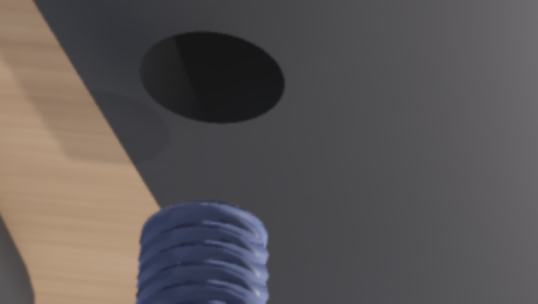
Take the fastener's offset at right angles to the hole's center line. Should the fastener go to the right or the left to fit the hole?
It should go to the left.
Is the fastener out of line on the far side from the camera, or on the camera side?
On the far side from the camera, 10 mm.
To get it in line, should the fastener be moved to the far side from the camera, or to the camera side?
To the camera side, 10 mm.
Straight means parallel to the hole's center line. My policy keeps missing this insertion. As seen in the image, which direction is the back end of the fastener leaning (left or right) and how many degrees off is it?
Right, 5 degrees
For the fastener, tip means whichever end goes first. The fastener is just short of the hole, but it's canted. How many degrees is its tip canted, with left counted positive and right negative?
+5°
